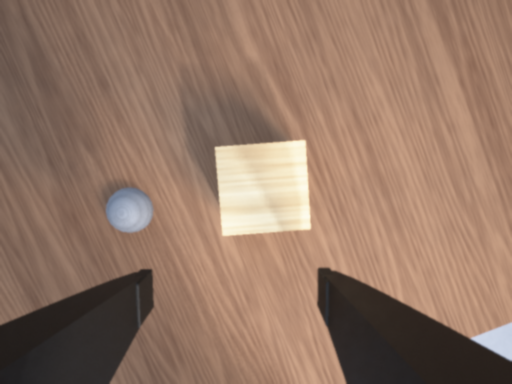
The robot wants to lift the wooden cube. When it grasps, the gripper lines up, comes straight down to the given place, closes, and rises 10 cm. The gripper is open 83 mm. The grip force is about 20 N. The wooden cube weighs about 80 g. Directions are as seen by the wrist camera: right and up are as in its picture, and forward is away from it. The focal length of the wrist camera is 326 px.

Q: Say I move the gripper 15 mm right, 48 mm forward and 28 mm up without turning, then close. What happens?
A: It's held firmly, and lifts cleanly.
